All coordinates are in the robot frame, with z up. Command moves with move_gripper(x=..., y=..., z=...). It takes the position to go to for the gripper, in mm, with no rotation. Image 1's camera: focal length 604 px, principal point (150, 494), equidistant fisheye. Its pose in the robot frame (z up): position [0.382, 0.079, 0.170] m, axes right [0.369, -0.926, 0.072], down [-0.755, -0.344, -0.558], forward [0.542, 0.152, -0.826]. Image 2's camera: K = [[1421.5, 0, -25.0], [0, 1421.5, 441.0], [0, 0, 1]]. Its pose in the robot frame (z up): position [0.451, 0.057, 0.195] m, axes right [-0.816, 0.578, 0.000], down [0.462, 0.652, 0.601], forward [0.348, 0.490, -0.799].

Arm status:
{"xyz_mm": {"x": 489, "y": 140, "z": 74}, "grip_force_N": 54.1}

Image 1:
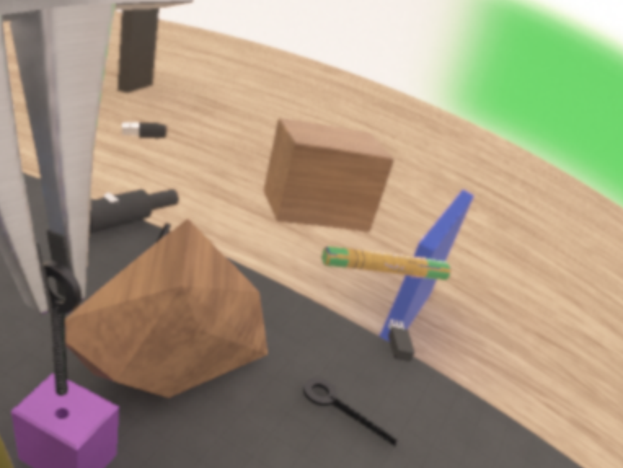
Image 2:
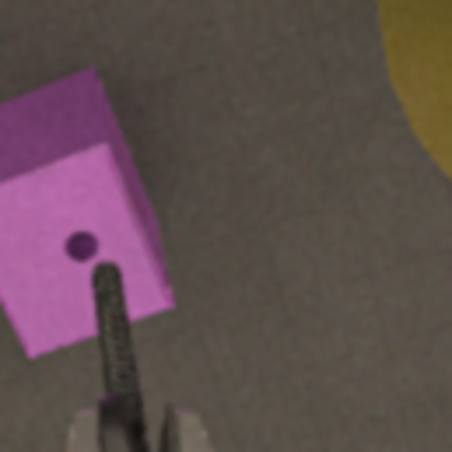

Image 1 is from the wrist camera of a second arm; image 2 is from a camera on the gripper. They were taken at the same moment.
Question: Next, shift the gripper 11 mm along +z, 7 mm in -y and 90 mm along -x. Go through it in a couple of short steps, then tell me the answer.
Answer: Now at {"x": 489, "y": 140, "z": 74}
Move by {"x": -90, "y": -7, "z": 11}
x: 489 - 90 = 399
y: 140 - 7 = 133
z: 74 + 11 = 85
=> move_gripper(x=399, y=133, z=85)
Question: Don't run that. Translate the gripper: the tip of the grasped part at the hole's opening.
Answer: move_gripper(x=493, y=143, z=59)
